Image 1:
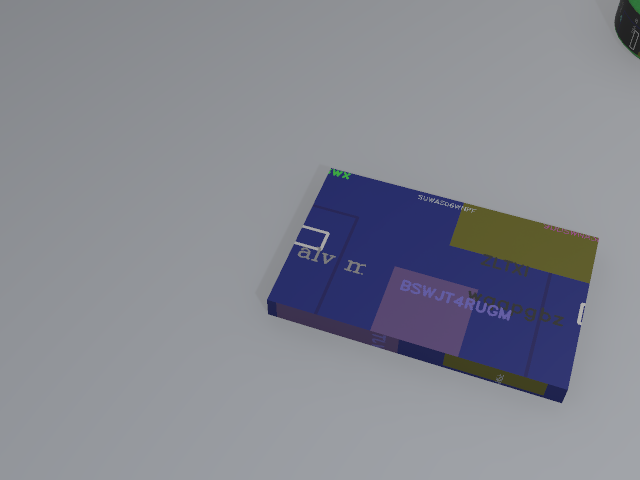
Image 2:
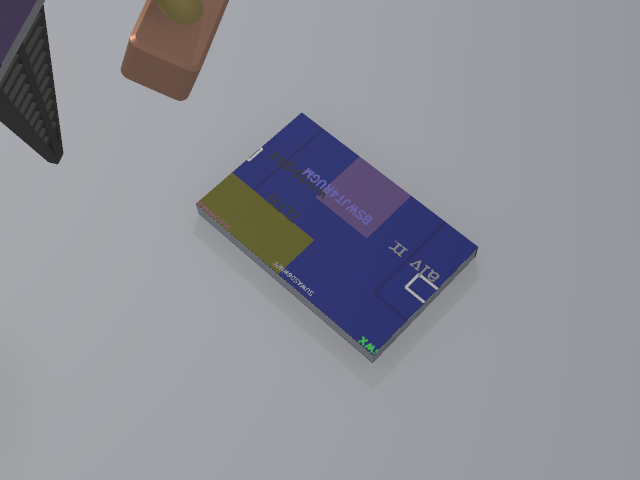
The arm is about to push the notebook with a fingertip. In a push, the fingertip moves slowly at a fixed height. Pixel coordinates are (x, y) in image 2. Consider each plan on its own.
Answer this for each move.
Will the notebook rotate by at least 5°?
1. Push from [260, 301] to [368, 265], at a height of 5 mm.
Yes.
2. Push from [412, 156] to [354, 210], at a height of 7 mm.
No.
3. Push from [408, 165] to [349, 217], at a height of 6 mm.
No.
